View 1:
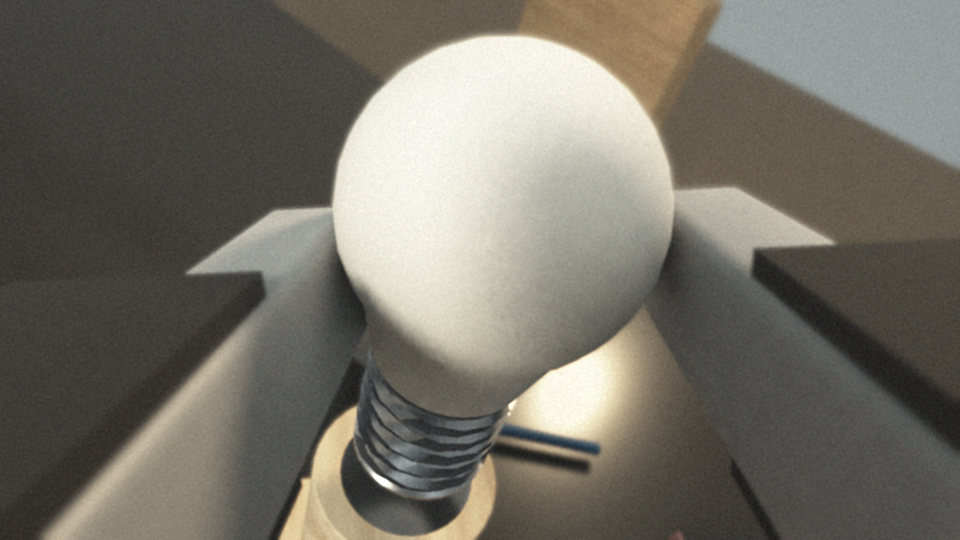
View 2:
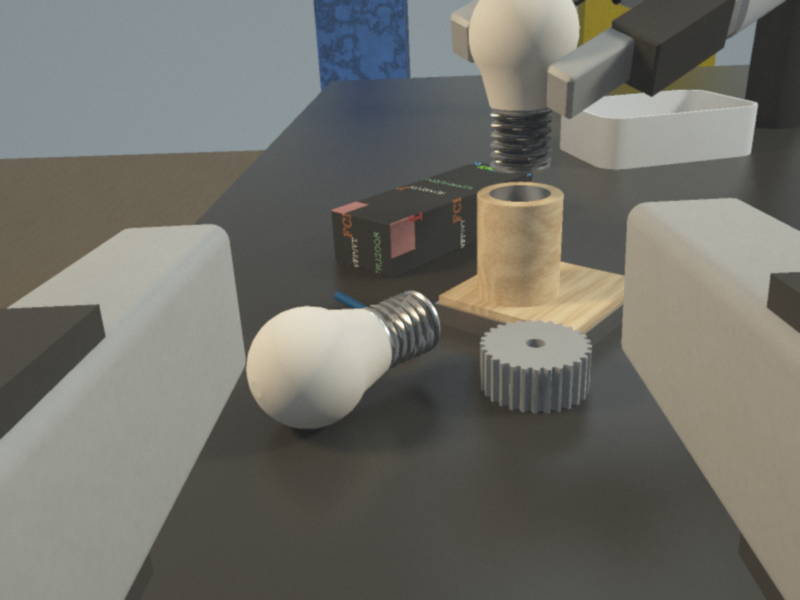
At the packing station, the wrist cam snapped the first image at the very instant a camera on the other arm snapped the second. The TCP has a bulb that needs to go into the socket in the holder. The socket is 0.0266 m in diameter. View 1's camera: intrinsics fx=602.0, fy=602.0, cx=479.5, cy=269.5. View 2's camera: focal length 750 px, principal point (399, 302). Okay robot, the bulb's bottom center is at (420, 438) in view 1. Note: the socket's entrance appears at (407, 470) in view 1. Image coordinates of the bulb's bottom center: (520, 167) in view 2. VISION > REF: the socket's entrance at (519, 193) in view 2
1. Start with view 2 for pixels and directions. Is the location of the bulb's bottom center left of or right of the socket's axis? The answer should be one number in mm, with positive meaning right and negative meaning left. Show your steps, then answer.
Bottom at (520, 167), socket at (519, 193)
Gap along the axis ≈ 11.4 mm
Pushed straight in, it lands at (519, 193)
Its miss has a component of 0.3 px left
Scale that way ≈ 2.34 px/mm
Offset = 0.3 / 2.34 = 0.1 mm
Answer: -0.1
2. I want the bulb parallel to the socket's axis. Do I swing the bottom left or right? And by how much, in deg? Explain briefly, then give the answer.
Bottom at (520, 167)
50 mm back along its center line: (523, 43)
If it were straight, that would be at (522, 43)
The difference has a component of 0.3 px right
At about 2.54 px/mm, that's 0.3 / 2.54 = 0.1 mm
Its top leans asin(0.1 / 50) = 0° that way
Answer: 0°
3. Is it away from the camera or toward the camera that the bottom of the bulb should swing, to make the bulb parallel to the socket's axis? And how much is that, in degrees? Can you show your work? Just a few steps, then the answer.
If it were straight, the bulb would be seen about 76° from end-on
It's seen about 76° from end-on
Its top leans 76 - 76 = 0°
Answer: 0°
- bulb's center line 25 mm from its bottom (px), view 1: (451, 352)
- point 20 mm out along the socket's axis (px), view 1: (428, 411)
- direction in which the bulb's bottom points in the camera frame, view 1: [-0.26, 0.73, 0.63]
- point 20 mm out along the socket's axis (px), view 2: (520, 147)
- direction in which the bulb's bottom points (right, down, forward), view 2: [0.04, 0.91, 0.41]
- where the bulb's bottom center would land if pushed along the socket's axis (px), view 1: (408, 470)
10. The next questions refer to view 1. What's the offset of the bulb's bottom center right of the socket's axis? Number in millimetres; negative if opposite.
+0.2
